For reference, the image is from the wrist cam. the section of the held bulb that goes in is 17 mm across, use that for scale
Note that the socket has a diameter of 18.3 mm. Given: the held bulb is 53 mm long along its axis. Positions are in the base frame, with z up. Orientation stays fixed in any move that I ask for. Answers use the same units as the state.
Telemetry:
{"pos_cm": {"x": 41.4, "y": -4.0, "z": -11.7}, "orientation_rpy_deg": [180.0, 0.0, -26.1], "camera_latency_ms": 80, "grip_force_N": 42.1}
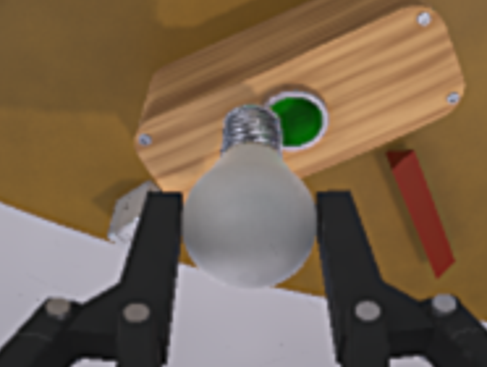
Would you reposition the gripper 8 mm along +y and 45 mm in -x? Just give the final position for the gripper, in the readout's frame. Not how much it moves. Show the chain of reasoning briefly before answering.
Now at {"x": 41.4, "y": -4.0, "z": -11.7}
Move by {"x": -4.5, "y": 0.8, "z": 0.0}
x: 41.4 - 4.5 = 36.9
y: -4.0 + 0.8 = -3.2
z: -11.7 + 0.0 = -11.7
Final answer: {"x": 36.9, "y": -3.2, "z": -11.7}
